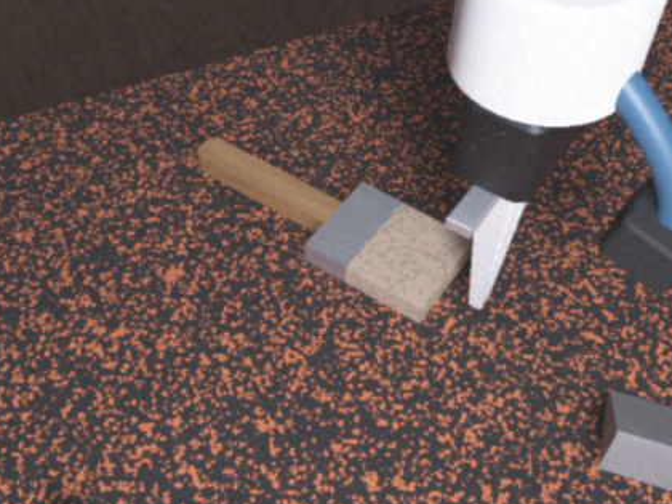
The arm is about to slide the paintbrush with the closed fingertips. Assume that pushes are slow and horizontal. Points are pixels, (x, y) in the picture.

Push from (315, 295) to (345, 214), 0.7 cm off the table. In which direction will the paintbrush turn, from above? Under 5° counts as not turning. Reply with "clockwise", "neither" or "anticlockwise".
neither
